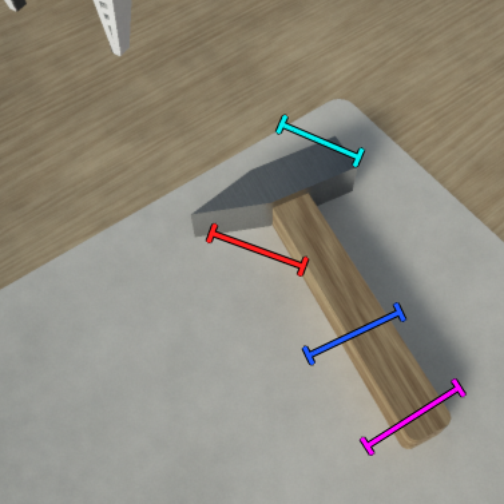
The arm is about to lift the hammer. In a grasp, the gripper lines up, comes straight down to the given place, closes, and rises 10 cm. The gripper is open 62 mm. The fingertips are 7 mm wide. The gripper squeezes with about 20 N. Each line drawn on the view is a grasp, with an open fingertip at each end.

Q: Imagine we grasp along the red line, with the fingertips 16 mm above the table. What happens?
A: A finger hits the hammer on the way in.
